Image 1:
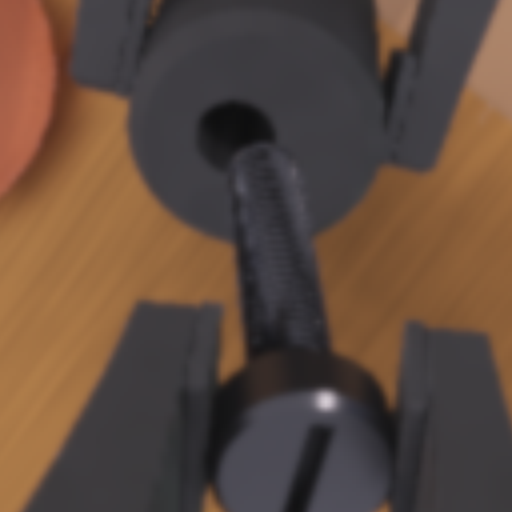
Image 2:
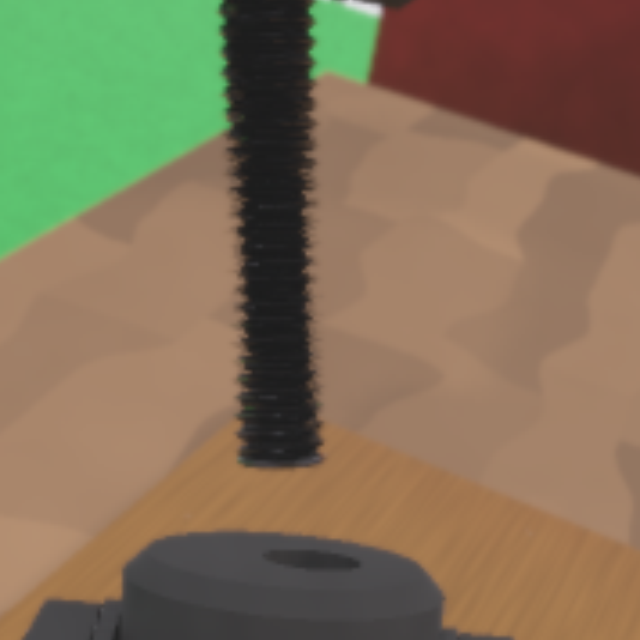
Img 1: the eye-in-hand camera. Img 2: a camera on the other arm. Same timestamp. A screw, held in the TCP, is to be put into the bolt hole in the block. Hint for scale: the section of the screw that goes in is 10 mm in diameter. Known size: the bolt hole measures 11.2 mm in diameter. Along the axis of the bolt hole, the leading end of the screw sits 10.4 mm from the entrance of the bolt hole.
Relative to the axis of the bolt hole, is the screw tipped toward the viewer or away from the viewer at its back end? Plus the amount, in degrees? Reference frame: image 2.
Toward, 1°
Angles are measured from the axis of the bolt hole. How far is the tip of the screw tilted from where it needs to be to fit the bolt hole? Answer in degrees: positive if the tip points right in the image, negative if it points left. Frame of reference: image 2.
+6°
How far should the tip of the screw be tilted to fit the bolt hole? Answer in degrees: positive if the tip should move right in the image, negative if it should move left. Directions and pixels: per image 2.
-6°
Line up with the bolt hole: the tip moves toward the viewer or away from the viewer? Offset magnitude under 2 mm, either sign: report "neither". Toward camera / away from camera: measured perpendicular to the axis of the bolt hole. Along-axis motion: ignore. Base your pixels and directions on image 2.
neither
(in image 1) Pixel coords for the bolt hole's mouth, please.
(235, 138)
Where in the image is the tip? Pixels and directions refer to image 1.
(263, 175)
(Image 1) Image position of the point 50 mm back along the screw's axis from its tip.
(294, 395)
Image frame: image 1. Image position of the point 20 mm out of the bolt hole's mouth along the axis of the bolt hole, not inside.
(226, 206)
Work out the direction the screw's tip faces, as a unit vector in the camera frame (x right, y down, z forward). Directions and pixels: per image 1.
[-0.15, -0.60, 0.79]
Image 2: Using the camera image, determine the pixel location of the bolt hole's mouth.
(312, 559)
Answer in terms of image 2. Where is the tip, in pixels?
(280, 463)
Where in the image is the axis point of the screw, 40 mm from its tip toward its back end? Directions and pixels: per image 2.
(268, 52)
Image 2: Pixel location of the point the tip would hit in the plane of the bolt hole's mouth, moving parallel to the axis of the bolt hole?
(273, 557)
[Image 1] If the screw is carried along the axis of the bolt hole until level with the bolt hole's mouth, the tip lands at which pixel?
(267, 141)
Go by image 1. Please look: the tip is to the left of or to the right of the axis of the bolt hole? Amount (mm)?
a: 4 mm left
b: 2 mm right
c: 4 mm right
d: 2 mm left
c
